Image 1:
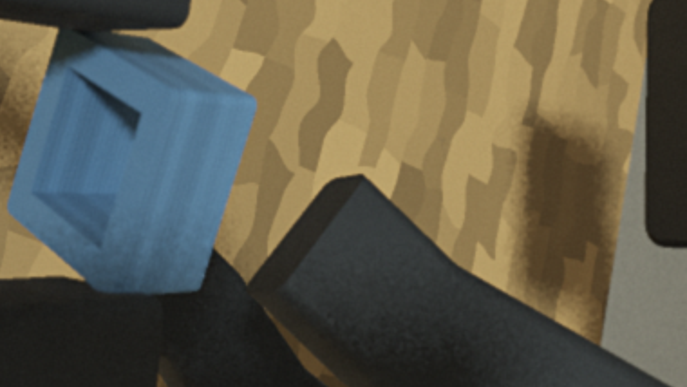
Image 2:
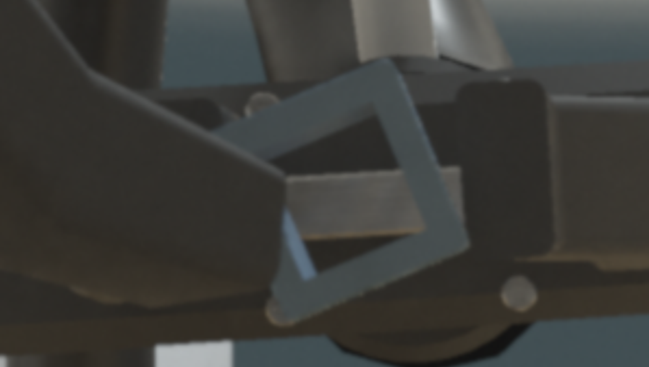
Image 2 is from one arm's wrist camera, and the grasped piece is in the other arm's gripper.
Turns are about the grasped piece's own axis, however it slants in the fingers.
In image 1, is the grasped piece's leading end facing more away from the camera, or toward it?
away
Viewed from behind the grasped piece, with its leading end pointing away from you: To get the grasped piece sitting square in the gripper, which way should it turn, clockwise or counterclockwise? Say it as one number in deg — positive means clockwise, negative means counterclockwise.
-18.9
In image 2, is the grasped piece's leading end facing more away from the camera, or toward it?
toward
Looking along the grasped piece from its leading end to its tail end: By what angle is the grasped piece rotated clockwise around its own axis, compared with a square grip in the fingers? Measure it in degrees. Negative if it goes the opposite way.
-18.9
